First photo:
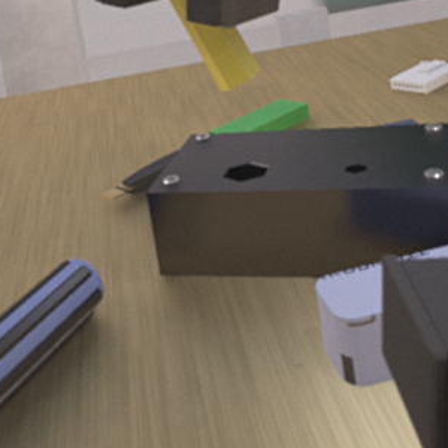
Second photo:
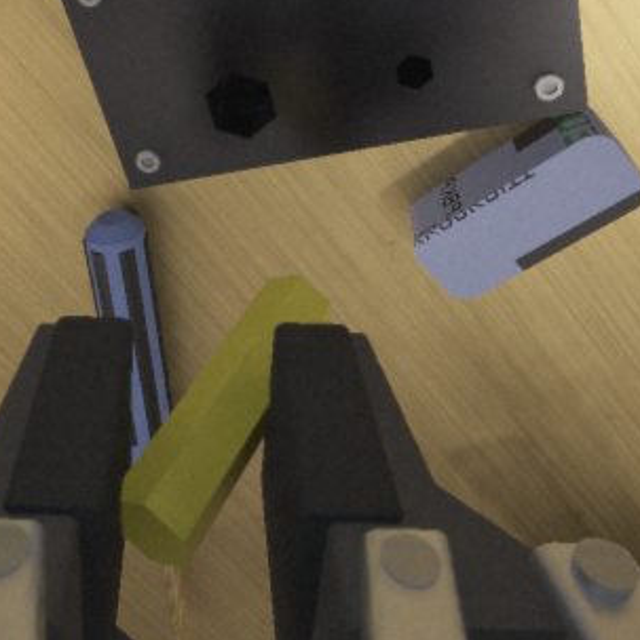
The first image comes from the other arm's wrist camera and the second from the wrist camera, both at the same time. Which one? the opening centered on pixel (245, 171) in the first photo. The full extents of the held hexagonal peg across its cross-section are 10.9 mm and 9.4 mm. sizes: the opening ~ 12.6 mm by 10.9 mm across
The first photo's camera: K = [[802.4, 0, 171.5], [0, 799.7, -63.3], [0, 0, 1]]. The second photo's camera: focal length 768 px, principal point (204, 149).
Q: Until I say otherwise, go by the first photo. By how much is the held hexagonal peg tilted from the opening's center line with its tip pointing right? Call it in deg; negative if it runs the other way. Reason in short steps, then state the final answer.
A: Tip at (240, 80)
10 mm back along its center line: (219, 43)
If it were straight, that would be at (234, 39)
The difference has a component of 15.2 px left
At about 4.22 px/mm, that's 15.2 / 4.22 = 3.6 mm
Its tail end leans asin(3.6 / 10) = 21° that way, so its tip points right
Answer: 21
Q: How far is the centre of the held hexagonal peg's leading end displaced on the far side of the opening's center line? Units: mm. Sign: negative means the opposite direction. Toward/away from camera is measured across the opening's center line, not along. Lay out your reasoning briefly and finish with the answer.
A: The first photo: tip at (240, 80), opening at (245, 171)
The second photo: tip at (298, 303), opening at (240, 106)
Let g be the gap along the axis, d the offset away from the first photo's camera, and s the offset to the right in the first photo
s ≈ 2.3 mm
In the first photo it looks 20.9 mm out along the axis: 0.93 g + 0.37 d = 20.9
In the second photo it looks 23.5 mm out along the axis: 0.41 g - 0.6 d - 0.68 s = 23.5
Solving: g = 30.7 mm, d = -20.8 mm
Answer: -20.8
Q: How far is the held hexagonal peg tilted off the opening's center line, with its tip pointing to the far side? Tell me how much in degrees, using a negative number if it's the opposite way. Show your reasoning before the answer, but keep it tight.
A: If it were straight, the held hexagonal peg would be seen about 74° from end-on
It's seen about 79° from end-on
Its tail end leans 79 - 74 = 5° to the far side, so its tip points to the near side
Answer: -5
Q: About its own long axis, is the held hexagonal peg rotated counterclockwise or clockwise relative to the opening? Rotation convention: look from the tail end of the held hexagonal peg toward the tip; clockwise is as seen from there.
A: Clockwise
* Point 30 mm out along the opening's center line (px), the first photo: (228, 63)
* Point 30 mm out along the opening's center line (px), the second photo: (210, 192)
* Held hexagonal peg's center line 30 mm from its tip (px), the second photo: (188, 470)
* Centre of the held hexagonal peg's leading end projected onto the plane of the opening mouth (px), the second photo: (310, 195)
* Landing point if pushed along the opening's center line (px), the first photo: (259, 203)
